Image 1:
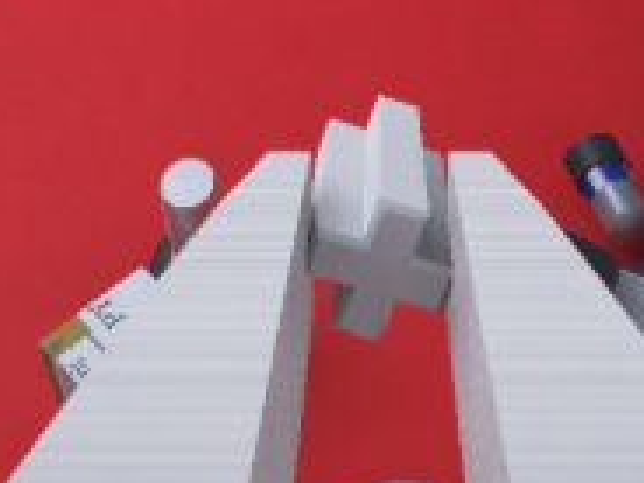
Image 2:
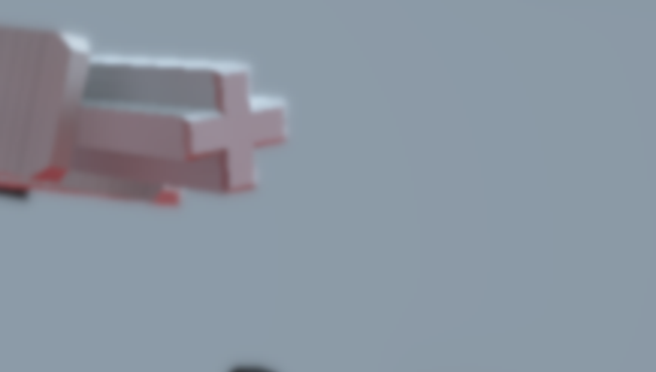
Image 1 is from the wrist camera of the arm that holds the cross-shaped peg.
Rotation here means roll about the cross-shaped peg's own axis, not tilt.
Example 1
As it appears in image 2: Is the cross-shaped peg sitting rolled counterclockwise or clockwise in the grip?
Counterclockwise

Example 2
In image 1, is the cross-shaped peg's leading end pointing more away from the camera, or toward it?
Away

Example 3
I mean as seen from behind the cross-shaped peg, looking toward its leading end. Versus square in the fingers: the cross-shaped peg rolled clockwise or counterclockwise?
Clockwise

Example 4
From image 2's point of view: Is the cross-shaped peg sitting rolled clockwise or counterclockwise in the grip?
Counterclockwise

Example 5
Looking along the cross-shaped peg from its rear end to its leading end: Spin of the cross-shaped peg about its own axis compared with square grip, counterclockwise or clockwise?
Clockwise
